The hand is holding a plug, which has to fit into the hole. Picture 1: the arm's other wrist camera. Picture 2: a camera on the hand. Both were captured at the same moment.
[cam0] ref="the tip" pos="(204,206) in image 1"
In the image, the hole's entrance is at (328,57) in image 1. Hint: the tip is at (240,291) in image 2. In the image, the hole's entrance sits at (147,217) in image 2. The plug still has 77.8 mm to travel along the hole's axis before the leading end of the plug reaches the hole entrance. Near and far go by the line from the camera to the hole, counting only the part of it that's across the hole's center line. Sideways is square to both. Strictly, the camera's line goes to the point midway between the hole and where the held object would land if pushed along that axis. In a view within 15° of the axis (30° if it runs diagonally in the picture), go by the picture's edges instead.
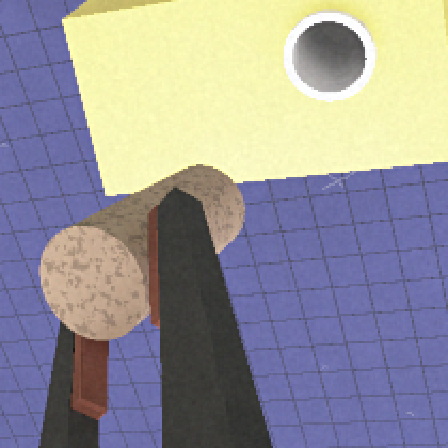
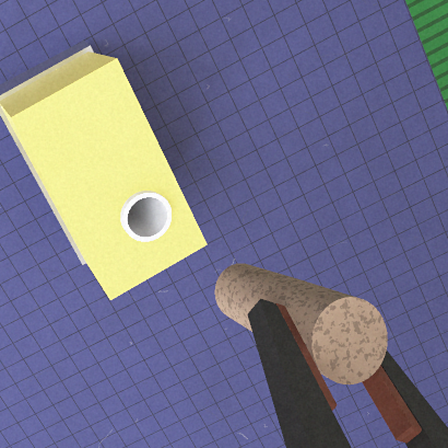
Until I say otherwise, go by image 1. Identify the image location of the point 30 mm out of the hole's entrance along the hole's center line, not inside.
(307,101)
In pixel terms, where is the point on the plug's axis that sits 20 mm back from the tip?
(149,244)
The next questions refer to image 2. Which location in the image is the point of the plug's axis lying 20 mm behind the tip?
(290,314)
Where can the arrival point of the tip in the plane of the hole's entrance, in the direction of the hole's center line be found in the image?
(135,198)
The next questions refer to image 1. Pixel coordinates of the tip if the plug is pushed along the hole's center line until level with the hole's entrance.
(286,66)
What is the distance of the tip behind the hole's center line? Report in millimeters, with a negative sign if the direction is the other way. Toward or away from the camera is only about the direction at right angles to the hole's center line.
+6.4
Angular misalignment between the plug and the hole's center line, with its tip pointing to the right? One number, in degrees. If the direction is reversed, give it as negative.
+12
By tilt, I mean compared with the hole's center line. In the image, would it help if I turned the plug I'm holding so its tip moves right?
No
